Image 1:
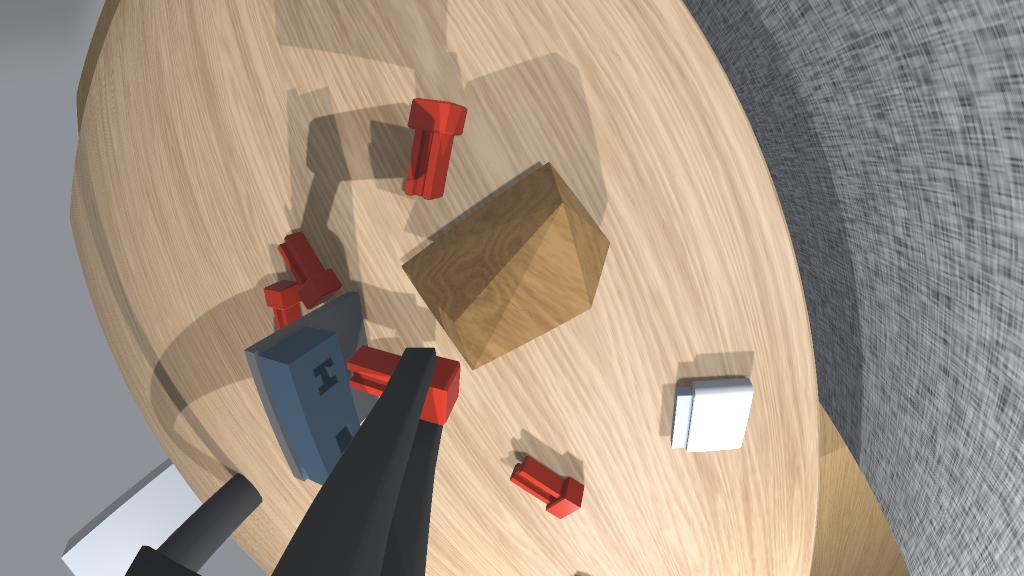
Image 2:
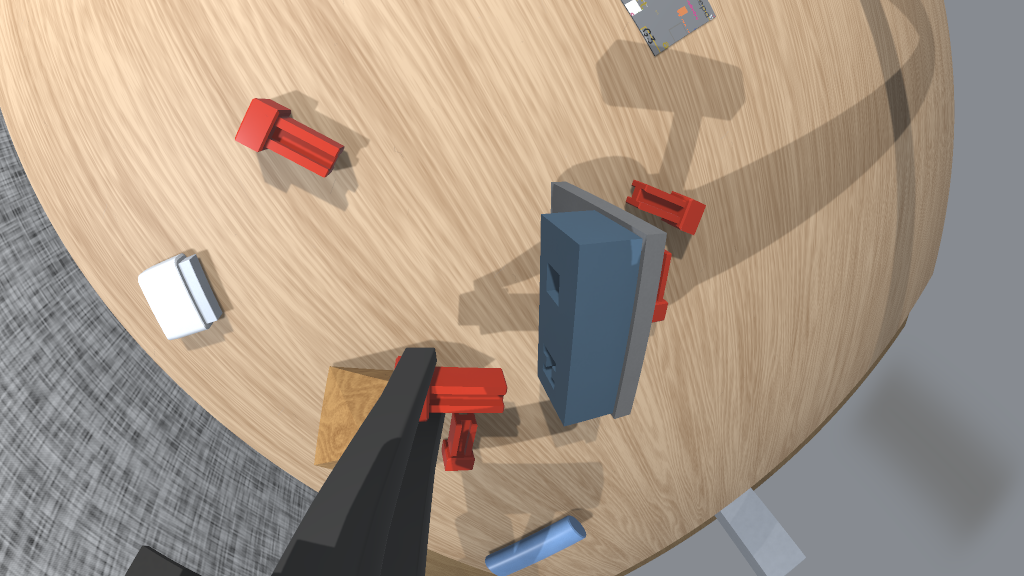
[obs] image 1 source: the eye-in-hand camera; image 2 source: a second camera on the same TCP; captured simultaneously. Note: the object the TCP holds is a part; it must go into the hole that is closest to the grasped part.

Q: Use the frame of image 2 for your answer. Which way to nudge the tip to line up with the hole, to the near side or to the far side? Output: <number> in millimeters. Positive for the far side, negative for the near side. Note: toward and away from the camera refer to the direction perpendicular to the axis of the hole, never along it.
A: -6.4
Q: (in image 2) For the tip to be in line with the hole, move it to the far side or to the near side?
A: near side
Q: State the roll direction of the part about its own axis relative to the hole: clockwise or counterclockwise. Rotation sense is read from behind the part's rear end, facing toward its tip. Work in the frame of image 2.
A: counterclockwise
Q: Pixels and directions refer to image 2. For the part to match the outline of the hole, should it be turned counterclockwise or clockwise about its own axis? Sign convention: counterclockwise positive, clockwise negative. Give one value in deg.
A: -4.4
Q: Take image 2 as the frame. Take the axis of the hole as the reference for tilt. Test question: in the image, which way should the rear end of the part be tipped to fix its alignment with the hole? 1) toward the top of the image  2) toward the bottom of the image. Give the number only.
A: 2
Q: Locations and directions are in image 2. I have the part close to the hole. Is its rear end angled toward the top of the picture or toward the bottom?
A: Top
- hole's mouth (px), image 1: (326,375)
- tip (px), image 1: (355,365)
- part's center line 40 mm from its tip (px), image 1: (449,392)
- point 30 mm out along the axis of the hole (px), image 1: (381,390)
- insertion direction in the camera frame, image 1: [-0.96, -0.07, 0.26]
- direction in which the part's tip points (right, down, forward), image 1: [-0.97, -0.20, 0.11]
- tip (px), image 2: (503,390)
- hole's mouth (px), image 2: (548,366)
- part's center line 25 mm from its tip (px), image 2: (438,389)
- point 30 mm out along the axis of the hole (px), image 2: (471,381)
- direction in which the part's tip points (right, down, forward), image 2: [0.97, 0.06, 0.22]
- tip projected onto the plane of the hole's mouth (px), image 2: (547,381)
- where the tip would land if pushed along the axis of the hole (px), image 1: (323,357)
